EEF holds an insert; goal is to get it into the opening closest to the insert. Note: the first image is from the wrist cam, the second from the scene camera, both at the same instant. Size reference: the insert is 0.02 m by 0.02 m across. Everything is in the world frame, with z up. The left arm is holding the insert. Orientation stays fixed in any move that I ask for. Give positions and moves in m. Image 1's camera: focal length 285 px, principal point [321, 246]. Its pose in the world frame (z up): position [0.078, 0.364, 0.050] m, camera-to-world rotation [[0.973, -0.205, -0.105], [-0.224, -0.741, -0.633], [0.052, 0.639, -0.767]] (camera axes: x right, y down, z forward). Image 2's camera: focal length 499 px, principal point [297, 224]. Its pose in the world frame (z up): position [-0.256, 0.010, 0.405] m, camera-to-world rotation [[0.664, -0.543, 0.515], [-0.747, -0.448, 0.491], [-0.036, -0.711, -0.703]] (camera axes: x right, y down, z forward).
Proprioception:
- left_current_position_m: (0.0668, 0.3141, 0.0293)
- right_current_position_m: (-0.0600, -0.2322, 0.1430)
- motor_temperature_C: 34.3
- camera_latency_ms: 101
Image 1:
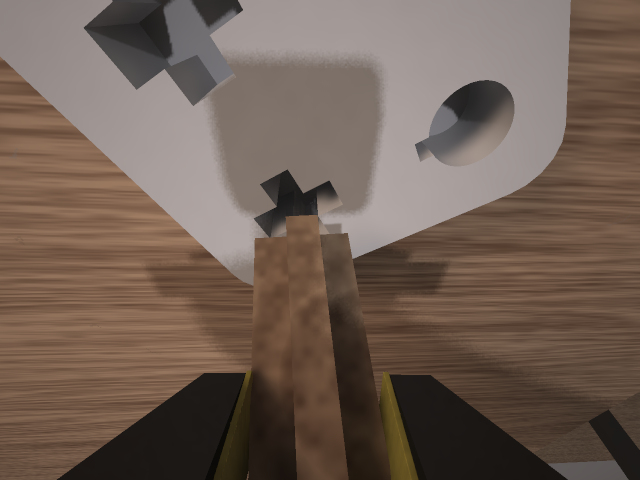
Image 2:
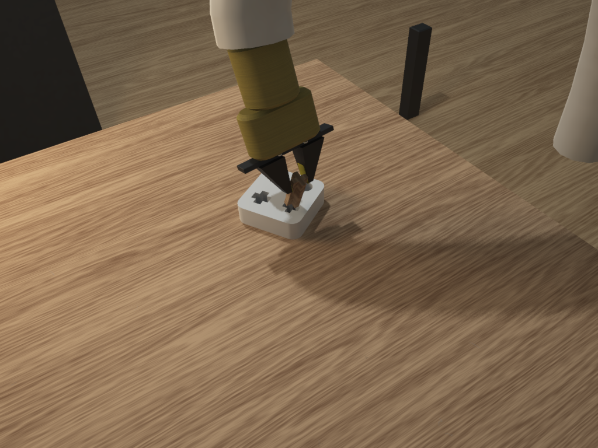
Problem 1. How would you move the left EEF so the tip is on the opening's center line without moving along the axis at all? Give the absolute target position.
(0.0663, 0.3162, 0.0293)
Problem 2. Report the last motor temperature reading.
34.3 C
